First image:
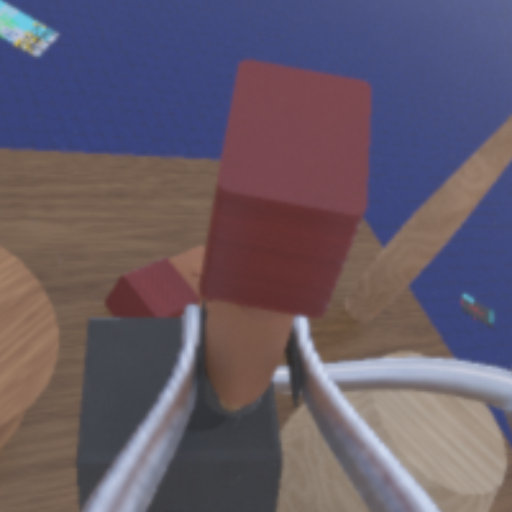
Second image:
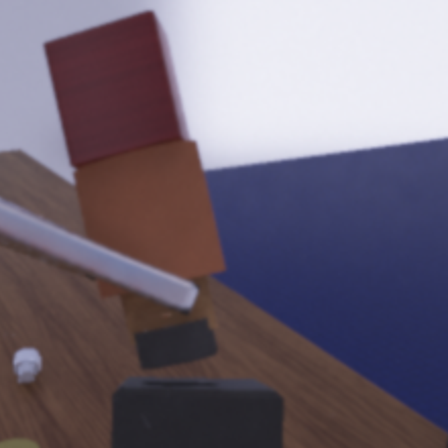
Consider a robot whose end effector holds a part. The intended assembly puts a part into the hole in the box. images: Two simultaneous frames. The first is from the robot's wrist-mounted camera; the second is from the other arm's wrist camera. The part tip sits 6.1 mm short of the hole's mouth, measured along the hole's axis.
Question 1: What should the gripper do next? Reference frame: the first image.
Tilt the part's rear end 5° to the left and 13° further from the camera, pivoting on its leading end. Roll it 10° anticlockwise, as seen from its rear end. Shift the part 7.5 mm to the left and 0.5 mm nearer to the camera. Then guide it straight in.
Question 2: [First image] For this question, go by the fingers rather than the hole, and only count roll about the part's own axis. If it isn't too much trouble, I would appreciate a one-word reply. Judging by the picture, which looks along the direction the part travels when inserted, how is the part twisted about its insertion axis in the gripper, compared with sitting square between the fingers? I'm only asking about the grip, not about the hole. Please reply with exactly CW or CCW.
CW
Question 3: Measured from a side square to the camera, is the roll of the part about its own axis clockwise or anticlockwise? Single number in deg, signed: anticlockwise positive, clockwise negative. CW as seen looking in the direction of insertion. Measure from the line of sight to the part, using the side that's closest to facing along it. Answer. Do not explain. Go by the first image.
6
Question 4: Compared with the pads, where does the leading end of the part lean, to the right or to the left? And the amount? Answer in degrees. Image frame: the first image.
left, 6°
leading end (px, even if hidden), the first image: (233, 375)
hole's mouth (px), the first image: (198, 392)
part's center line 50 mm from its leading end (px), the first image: (267, 248)
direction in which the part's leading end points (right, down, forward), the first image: [-0.10, 0.68, 0.73]
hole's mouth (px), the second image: (179, 383)
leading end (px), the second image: (179, 361)
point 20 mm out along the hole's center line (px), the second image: (181, 307)
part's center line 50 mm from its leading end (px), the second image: (135, 166)
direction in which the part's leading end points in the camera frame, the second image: [0.22, 0.98, 0.02]
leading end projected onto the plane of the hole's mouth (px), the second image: (179, 385)
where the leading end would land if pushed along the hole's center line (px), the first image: (231, 393)
